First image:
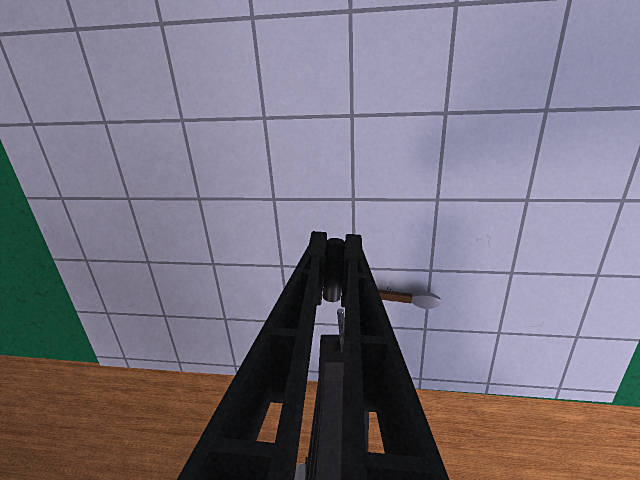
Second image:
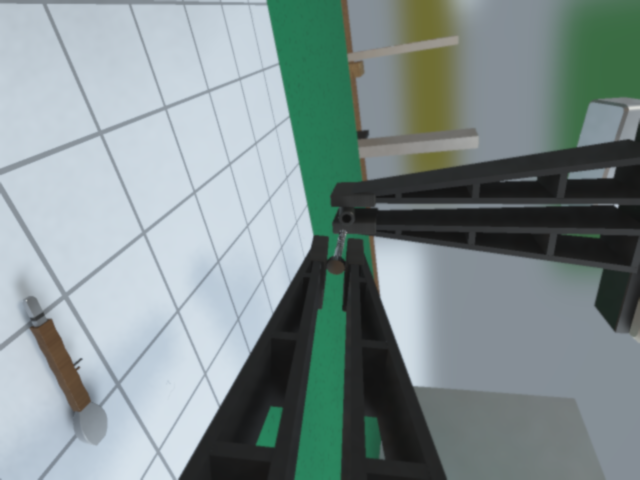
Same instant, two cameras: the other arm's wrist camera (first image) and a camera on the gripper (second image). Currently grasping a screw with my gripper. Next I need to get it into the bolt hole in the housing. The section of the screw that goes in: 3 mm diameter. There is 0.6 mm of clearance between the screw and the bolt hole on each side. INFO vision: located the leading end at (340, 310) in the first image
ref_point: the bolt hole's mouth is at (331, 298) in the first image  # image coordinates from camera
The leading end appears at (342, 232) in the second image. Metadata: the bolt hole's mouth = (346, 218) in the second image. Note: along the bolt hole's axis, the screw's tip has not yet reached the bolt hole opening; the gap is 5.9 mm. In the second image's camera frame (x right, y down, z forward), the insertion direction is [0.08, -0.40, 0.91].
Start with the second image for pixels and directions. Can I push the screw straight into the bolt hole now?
No. Tilt the screw's back end 5° right and 10° towards the camera, pivoting on its leading end. Shift the screw 1.3 mm right and 4.1 mm towards the camera. Then slide it straight in.
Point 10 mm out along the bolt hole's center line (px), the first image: (329, 320)
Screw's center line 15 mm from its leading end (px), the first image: (343, 340)
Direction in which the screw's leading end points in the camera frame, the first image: [-0.10, -0.91, -0.40]
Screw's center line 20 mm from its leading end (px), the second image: (337, 259)
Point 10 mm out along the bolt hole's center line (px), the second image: (346, 227)
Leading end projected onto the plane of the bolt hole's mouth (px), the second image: (343, 227)
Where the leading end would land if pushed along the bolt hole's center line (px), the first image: (341, 297)
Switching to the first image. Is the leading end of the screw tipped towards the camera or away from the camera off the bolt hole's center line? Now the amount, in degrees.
Towards, 6°
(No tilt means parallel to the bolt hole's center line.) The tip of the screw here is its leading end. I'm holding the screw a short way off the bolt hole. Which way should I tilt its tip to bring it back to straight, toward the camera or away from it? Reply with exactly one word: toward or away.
away
